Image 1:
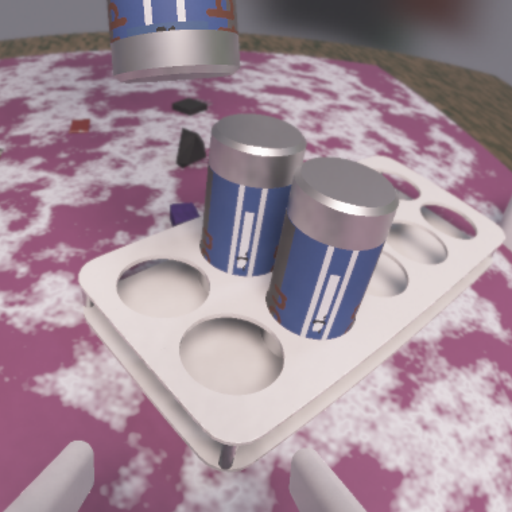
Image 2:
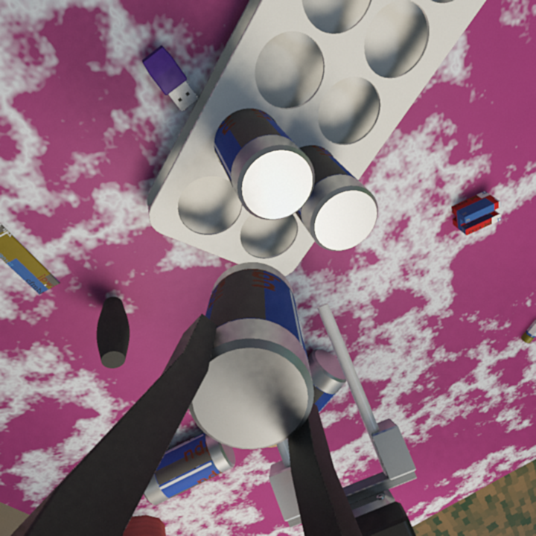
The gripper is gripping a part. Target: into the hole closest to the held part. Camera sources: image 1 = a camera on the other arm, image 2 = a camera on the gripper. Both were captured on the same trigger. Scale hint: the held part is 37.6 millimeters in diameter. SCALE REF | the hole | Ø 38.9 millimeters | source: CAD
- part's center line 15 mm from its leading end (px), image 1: [173, 29]
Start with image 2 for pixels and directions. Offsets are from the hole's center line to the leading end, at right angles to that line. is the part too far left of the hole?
no
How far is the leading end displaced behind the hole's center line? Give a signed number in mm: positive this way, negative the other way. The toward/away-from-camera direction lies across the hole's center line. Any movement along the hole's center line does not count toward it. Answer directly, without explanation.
5.1
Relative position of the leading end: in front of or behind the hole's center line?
behind
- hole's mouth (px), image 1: [163, 284]
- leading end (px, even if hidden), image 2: [252, 300]
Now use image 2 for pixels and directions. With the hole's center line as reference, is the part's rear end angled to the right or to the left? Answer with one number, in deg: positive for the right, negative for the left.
-8
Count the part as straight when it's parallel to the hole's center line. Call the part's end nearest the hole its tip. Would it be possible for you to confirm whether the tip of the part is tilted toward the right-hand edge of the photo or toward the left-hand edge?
It is tilted toward the right-hand edge.
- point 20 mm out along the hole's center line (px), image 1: [164, 245]
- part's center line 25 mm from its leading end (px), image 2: [251, 323]
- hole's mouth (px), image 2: [210, 206]
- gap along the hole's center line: 88.3 mm
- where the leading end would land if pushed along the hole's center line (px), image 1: [168, 293]
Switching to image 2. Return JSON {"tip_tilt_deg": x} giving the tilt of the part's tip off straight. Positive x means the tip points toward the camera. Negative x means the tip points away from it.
{"tip_tilt_deg": -20}
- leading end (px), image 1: [177, 77]
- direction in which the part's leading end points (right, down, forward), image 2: [-0.02, -0.30, 0.95]
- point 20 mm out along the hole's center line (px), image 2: [216, 222]
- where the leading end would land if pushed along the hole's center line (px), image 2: [217, 212]
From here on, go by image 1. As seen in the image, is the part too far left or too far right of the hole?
Too far right
